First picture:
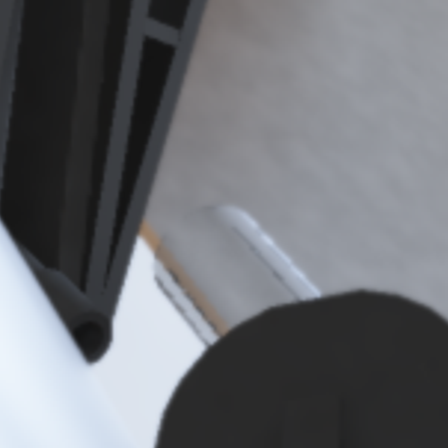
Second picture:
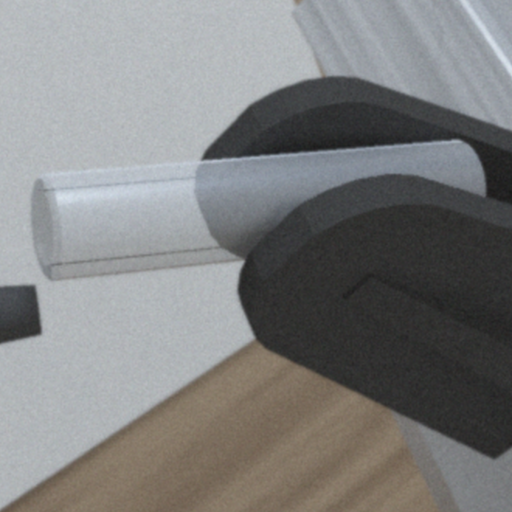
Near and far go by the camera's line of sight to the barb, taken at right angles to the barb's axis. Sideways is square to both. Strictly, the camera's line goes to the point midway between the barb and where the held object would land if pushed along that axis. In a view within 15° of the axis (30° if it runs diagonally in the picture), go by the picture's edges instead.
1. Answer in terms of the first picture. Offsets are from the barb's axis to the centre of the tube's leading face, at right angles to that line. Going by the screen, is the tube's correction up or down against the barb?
The correction is down on the screen.

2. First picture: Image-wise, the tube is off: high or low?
High

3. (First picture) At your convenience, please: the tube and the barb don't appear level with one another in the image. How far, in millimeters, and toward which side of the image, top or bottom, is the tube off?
Toward the top, 9.5 mm

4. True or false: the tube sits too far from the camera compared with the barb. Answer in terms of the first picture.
True

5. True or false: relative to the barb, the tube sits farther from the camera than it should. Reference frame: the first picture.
True

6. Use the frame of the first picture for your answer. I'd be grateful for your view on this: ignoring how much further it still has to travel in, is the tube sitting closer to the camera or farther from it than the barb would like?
farther

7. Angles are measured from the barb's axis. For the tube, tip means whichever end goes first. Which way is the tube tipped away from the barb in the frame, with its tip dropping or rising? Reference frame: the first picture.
rising

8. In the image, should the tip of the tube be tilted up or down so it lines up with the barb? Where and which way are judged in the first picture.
down

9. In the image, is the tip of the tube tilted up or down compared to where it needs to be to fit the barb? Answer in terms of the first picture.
up
